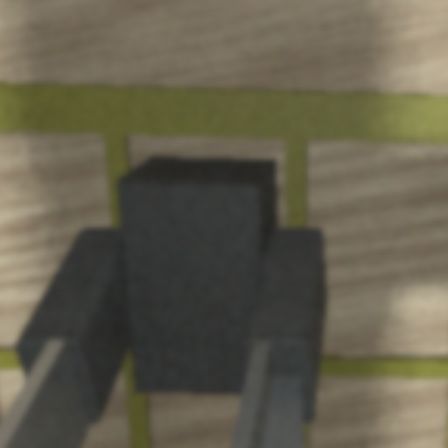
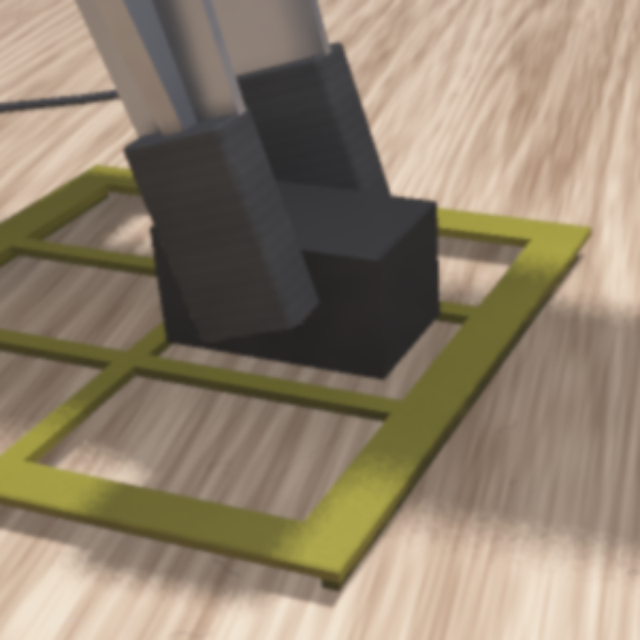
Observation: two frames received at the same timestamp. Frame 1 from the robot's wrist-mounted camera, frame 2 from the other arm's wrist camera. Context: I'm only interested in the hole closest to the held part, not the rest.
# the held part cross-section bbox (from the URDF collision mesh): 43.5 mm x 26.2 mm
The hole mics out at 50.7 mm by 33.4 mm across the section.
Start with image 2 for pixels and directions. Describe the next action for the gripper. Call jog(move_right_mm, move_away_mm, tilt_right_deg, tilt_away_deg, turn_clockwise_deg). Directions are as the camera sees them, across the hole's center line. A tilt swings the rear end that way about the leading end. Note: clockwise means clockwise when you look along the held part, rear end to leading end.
jog(1.1, 2.1, 0, 0, 0)
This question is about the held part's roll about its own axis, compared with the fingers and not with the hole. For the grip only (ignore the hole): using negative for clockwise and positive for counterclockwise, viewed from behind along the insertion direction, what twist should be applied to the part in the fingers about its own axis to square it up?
2°
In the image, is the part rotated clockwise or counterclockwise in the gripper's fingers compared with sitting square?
clockwise
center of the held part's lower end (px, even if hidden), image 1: (219,255)
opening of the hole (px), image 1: (210,252)
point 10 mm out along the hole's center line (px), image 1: (200,267)
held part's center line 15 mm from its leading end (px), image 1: (203,279)
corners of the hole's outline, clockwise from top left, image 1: (124,135), (284,139), (287,358), (142,354)
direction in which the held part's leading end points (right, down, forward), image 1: [-0.01, -0.32, 0.95]
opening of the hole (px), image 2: (311,335)
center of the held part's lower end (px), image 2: (305,330)
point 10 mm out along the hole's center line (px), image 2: (307,286)
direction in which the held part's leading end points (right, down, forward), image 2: [0.03, 0.84, 0.55]
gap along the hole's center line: 2.1 mm
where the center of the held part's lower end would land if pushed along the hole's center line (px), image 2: (306,340)
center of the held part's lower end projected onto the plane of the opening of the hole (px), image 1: (221,252)
